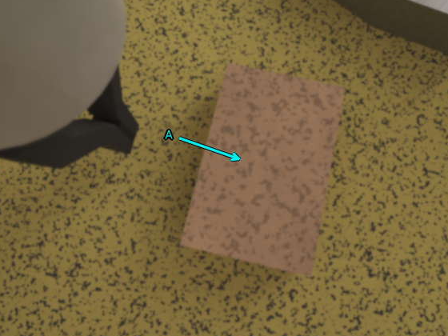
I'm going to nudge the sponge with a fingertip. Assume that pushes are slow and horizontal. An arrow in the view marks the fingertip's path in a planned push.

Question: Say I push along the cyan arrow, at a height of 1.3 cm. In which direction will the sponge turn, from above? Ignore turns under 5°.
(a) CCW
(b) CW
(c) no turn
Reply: c
